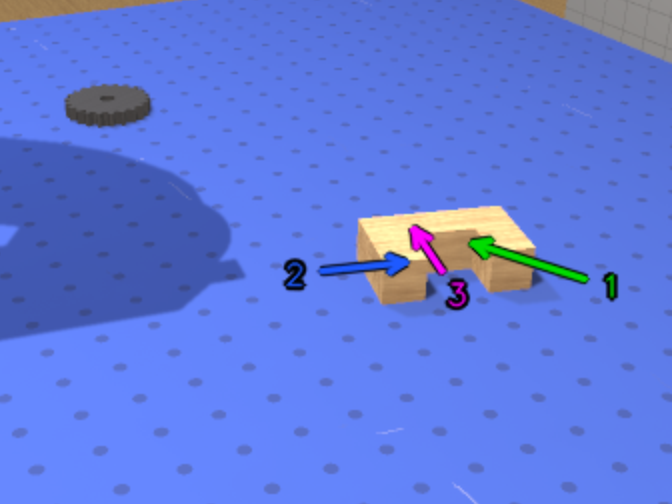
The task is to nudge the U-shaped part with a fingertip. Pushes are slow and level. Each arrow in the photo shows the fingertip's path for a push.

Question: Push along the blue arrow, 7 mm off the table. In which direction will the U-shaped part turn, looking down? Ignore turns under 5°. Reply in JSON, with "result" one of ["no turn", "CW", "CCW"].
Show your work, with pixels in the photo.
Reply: The push goes from [322, 271] to [405, 262].
In the photo, it goes mostly right.
The center of mass is at [441, 250]. Projected to the push's height, it's at [440, 258].
The push's line passes through the center of mass.
Pushing right, through the center of mass, slides it with almost no turn.
Answer: {"result": "no turn"}
